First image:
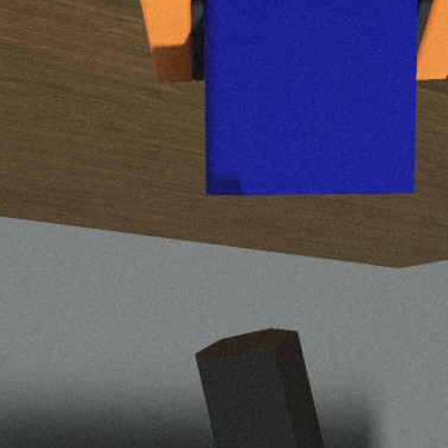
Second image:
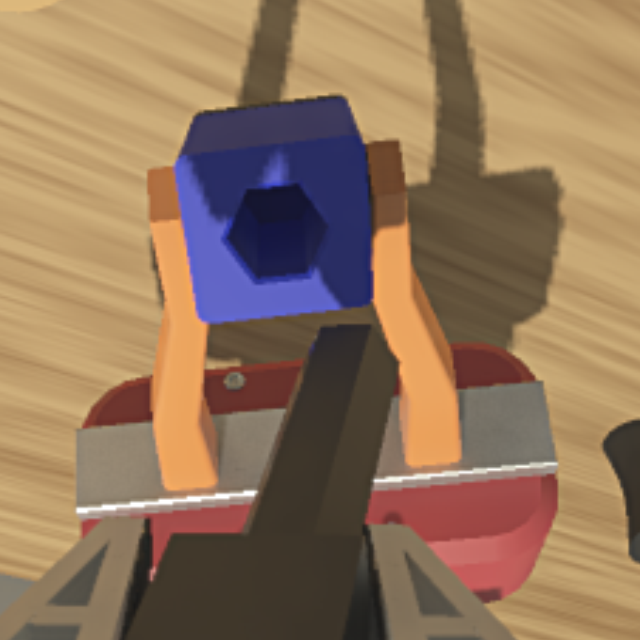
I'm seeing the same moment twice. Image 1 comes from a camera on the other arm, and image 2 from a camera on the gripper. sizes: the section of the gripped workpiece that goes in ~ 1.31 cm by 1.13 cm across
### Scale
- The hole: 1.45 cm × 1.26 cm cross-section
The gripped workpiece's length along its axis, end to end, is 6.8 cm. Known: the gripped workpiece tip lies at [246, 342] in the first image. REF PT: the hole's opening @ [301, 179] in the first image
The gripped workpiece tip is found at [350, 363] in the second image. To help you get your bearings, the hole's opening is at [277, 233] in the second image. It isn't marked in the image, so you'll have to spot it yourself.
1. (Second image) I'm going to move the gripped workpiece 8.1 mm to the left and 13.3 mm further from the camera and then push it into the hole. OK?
Not yet. That move goes the wrong way. Swing the gripped workpiece's tail end 12° to the right and 7° nearer to the camera, pivoting on its leading end. Shift the gripped workpiece 8.1 mm to the left and 13.3 mm nearer to the camera. Then slide it straight in.
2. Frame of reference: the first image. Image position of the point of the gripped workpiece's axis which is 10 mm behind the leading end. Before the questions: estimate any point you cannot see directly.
[264, 421]
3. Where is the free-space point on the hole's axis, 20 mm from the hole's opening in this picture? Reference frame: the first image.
[301, 322]
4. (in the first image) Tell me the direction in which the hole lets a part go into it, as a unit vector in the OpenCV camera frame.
[-0.01, -0.99, -0.13]
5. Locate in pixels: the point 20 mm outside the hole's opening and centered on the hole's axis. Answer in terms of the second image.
[277, 275]
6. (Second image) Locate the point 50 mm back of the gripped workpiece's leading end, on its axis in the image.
[275, 621]
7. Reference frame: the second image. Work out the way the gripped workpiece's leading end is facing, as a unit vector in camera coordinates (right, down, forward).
[0.21, -0.63, 0.75]
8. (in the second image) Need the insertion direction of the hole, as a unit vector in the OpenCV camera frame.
[0.01, -0.52, 0.86]
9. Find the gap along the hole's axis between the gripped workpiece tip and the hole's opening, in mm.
18.2 mm
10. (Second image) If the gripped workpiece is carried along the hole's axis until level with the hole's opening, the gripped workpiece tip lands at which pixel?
[343, 318]
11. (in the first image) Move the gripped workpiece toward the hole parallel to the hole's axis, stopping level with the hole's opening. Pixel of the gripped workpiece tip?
[245, 197]
